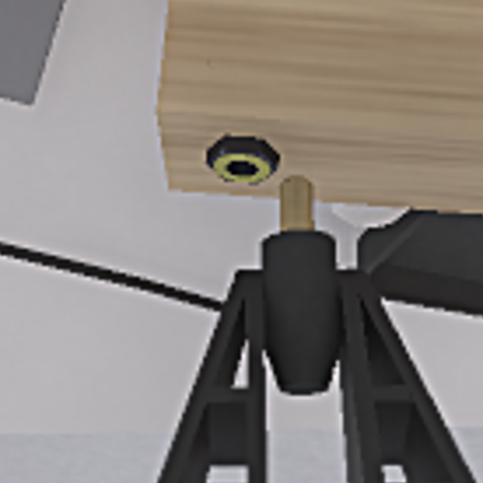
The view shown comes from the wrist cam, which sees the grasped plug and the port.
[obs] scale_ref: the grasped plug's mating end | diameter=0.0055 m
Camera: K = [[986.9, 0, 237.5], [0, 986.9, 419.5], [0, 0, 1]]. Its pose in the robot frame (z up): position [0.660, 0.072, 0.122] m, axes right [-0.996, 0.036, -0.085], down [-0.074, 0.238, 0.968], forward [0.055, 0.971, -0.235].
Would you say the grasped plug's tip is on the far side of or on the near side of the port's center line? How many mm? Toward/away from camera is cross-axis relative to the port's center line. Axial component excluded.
11.7 mm to the near side
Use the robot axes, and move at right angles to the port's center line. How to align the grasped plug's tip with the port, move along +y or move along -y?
+y
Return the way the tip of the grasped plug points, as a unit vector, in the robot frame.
[0.11, -0.02, -0.99]
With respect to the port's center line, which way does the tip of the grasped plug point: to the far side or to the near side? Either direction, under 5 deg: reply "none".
none
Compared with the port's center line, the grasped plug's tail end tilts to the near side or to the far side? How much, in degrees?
1 deg to the far side
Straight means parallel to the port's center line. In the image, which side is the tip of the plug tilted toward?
Left
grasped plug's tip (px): (295, 181)
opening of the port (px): (241, 168)
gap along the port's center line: 7.7 mm
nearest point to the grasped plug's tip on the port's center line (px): (238, 208)
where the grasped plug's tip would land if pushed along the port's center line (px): (298, 139)
